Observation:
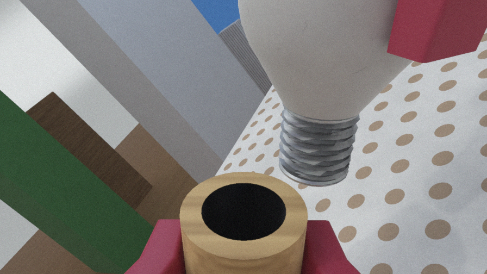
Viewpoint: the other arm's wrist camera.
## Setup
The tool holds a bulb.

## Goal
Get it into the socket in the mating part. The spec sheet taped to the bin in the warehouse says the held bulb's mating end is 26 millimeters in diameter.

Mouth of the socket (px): [243, 208]
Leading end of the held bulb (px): [312, 167]
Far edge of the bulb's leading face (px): [311, 150]
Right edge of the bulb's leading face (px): [345, 170]
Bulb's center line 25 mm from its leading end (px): [321, 105]

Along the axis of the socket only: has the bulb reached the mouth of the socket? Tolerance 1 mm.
Yes
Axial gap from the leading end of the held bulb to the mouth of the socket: 0.0003 m
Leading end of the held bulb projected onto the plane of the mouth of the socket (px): [312, 168]

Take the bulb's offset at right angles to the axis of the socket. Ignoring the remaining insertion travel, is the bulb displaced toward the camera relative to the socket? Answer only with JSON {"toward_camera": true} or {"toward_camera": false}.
{"toward_camera": false}

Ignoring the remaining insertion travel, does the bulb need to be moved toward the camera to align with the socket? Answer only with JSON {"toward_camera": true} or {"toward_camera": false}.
{"toward_camera": true}

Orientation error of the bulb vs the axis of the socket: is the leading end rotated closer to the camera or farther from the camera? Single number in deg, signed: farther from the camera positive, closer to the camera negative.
-0.6

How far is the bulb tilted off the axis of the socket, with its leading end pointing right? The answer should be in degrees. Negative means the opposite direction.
-0.8

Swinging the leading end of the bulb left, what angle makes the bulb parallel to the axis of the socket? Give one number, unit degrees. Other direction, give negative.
-0.8
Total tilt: 1.0°
